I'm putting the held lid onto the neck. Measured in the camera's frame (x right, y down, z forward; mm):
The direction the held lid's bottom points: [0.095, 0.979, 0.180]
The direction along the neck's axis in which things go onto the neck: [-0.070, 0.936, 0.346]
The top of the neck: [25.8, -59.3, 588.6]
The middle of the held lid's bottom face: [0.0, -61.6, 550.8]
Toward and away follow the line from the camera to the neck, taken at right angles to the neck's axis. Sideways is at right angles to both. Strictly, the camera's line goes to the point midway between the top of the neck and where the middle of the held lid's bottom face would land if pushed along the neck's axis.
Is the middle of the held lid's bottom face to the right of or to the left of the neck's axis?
Left
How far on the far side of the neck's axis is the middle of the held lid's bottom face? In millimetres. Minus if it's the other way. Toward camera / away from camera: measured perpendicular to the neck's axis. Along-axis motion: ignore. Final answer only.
-35.7
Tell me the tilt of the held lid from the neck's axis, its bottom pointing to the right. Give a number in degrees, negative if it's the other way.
10
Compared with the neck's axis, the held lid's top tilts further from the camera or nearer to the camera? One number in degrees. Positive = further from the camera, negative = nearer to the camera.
10
